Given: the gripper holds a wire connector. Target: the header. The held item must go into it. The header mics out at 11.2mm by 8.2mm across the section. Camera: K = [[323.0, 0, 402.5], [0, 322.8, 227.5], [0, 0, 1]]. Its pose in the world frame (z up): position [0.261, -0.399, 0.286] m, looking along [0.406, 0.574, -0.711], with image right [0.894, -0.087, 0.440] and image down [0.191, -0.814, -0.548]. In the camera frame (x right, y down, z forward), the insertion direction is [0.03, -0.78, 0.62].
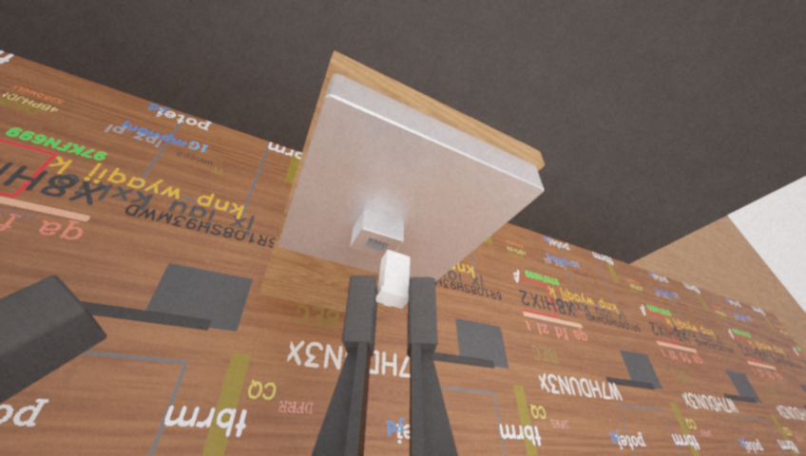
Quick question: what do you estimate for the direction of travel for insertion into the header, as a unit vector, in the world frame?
[0.13, 0.99, 0.00]

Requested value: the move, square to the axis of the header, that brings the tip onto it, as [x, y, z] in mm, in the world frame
[-1.7, 0.2, -21.9]

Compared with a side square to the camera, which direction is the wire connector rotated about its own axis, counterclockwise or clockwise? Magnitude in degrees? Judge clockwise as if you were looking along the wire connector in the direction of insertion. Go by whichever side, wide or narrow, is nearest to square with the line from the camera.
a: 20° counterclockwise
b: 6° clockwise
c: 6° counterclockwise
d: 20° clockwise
d

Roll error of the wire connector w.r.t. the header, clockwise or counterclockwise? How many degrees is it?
Counterclockwise, 2°

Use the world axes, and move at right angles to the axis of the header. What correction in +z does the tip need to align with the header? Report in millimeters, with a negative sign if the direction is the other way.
-21.9

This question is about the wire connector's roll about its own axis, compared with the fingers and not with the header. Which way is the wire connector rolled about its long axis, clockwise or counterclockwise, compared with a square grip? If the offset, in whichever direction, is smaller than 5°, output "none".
Clockwise

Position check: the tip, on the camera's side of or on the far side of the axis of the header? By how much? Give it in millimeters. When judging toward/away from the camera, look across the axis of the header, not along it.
Camera's side, 19.8 mm

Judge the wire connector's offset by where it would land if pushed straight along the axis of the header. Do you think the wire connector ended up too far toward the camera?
Yes

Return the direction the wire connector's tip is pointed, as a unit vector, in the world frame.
[0.20, 0.97, -0.10]

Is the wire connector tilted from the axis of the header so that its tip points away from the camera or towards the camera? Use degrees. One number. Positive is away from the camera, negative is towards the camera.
+7

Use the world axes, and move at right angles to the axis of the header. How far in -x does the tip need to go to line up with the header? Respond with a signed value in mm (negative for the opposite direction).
+1.7

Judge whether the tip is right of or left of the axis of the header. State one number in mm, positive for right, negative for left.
+9.5

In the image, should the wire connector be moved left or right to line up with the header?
Left
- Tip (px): (395, 258)
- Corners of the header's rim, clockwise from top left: (369, 237), (389, 243), (383, 251), (363, 245)
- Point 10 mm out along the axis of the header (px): (374, 261)
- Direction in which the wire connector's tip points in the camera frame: [0.05, -0.70, 0.71]
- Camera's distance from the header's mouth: 16.8 cm
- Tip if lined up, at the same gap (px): (373, 279)
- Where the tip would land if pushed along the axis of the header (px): (397, 222)
